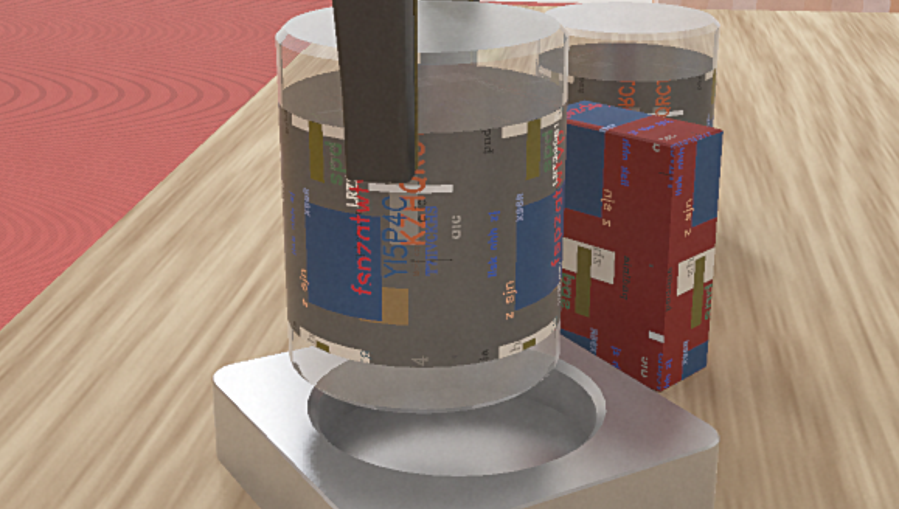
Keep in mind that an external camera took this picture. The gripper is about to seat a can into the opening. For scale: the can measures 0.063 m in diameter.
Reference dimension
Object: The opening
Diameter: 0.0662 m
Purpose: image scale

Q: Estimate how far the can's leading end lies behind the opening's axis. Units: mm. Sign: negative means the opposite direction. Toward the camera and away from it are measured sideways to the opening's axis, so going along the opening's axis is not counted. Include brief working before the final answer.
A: Lower end at x=424, y=355, opening at x=456, y=400
Gap along the axis ≈ 11.1 mm
Pushed straight in, it lands at x=424, y=397
Its miss has a component of 2.9 px away from the viewer
Scale that way ≈ 1.92 px/mm
Offset = 2.9 / 1.92 = 1.5 mm
Final answer: 1.5

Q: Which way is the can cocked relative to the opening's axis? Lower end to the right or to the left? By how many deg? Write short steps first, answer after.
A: Lower end at x=424, y=355
50 mm back along its center line: x=423, y=149
If it were straight, that would be at x=423, y=149
The difference has a component of 0.0 px to the right
At about 4.51 px/mm, that's 0.0 / 4.51 = 0.0 mm
Its back end leans asin(0.0 / 50) = 0° that way
Final answer: 0 degrees

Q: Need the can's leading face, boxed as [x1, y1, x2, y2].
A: [298, 306, 550, 412]

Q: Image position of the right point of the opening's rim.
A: x=596, y=400

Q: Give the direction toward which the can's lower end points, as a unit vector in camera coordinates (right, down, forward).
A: [0.01, 0.94, 0.33]

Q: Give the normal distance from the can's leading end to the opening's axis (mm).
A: 7.6 mm
